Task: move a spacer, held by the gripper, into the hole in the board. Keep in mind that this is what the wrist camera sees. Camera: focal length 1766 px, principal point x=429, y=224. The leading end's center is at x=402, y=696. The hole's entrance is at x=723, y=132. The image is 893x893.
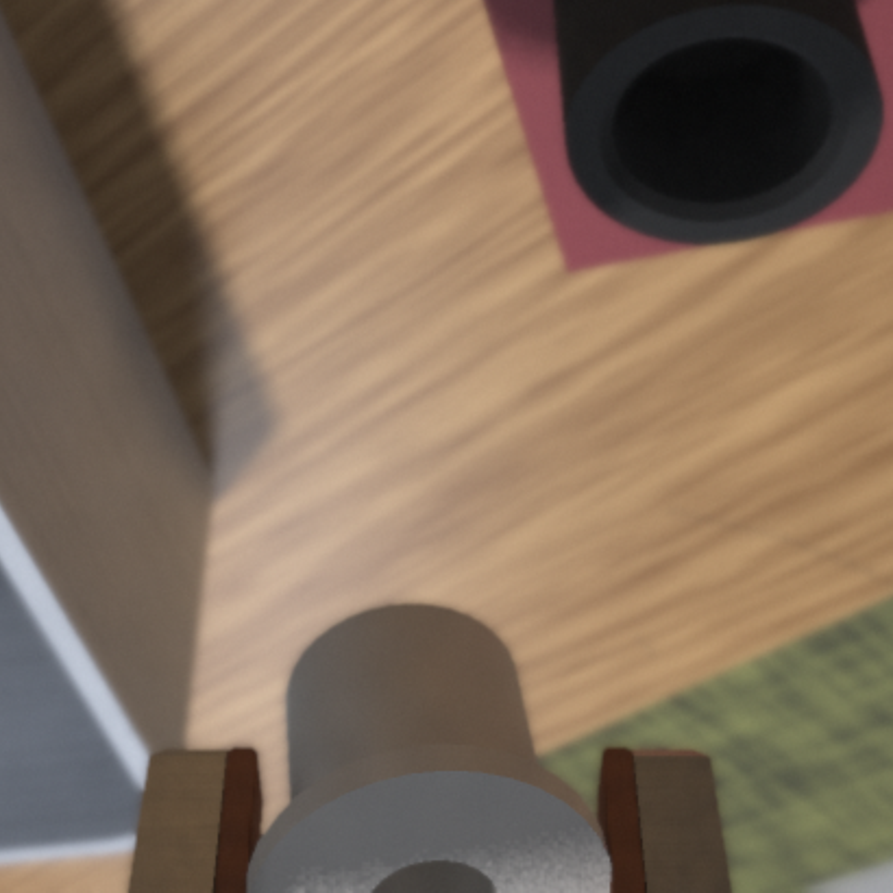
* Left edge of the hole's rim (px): x=613, y=141
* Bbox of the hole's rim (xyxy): [613, 47, 834, 211]
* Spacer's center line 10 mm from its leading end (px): x=418, y=812
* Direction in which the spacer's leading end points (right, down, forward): [-0.11, -0.45, 0.89]
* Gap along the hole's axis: 34 mm
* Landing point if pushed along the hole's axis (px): x=407, y=312
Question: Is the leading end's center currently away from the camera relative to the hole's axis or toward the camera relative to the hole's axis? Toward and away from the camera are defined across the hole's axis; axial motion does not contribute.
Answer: Away
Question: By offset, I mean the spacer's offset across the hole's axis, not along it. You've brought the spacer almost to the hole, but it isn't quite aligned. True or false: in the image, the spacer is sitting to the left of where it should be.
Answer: True
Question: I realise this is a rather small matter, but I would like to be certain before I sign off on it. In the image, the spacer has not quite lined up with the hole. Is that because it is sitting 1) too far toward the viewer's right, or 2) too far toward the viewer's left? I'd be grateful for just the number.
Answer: 2
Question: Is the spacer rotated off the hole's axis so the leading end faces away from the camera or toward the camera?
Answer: Away
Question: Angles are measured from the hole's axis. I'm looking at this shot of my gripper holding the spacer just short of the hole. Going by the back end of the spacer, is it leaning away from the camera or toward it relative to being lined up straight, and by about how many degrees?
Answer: Toward the camera, 16°
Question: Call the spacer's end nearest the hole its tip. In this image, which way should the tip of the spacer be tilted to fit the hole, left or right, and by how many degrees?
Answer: Right, 8 degrees
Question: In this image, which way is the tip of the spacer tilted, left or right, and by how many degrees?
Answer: Left, 8 degrees
